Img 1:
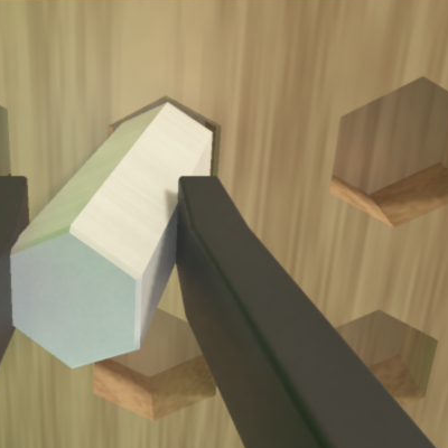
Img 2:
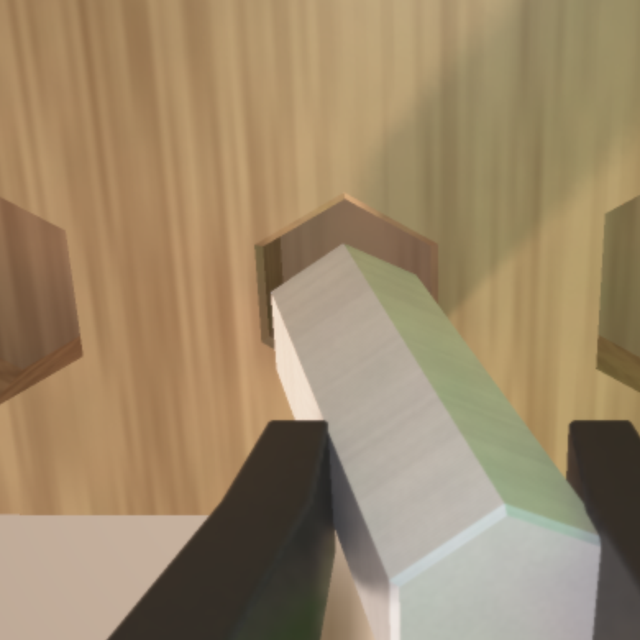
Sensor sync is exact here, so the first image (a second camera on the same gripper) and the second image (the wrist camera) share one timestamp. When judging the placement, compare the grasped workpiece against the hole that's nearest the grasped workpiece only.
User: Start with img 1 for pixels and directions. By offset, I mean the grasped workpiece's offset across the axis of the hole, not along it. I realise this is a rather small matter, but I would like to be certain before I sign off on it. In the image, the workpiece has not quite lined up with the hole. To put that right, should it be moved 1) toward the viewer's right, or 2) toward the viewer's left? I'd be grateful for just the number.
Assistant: 2
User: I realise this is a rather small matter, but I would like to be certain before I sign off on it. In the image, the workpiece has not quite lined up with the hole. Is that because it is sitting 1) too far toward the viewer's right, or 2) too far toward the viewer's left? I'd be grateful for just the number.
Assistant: 1
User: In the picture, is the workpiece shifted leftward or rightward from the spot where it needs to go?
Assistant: It's shifted rightward.
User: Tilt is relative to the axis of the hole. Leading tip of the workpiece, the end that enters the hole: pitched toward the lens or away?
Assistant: Away
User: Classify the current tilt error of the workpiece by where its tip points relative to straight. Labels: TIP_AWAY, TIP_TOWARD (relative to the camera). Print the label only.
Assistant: TIP_AWAY
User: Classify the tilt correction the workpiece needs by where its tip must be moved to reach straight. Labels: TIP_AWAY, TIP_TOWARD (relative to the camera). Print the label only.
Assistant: TIP_TOWARD
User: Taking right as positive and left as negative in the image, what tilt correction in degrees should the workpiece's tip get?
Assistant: -16°
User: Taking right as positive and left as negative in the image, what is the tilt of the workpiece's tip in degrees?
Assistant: 16°
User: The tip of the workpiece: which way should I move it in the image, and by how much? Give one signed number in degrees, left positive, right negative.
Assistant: 16°
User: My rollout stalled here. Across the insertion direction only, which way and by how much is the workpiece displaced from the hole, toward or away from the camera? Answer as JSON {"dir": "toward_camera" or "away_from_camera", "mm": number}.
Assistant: {"dir": "toward_camera", "mm": 2.5}
